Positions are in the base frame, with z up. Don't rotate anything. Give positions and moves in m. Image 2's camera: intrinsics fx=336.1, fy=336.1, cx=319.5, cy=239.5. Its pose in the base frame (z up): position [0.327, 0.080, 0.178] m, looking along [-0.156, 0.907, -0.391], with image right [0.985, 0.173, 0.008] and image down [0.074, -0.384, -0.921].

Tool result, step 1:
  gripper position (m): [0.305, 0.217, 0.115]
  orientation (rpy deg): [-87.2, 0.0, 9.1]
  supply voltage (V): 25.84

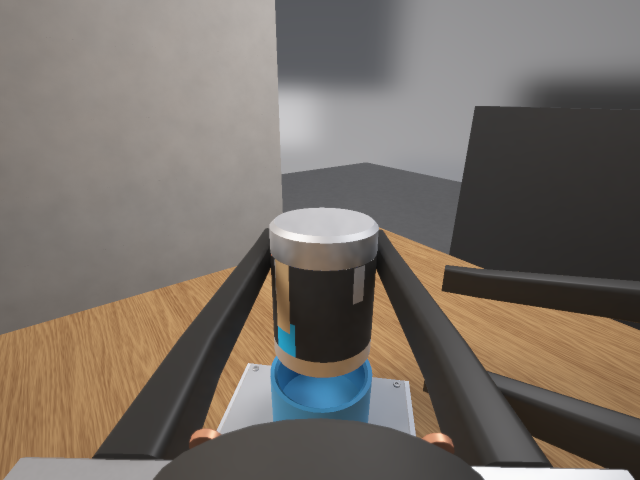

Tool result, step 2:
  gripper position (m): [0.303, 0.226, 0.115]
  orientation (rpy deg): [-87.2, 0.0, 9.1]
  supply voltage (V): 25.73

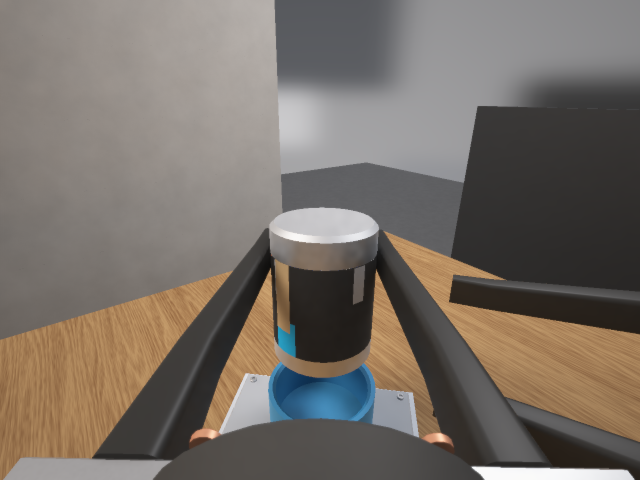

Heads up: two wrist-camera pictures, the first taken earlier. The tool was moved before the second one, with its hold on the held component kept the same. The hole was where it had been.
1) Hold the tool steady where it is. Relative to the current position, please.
[0.000, 0.000, 0.000]
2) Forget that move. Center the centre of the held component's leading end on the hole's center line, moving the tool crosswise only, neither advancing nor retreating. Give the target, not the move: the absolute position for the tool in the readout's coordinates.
[0.303, 0.226, 0.115]
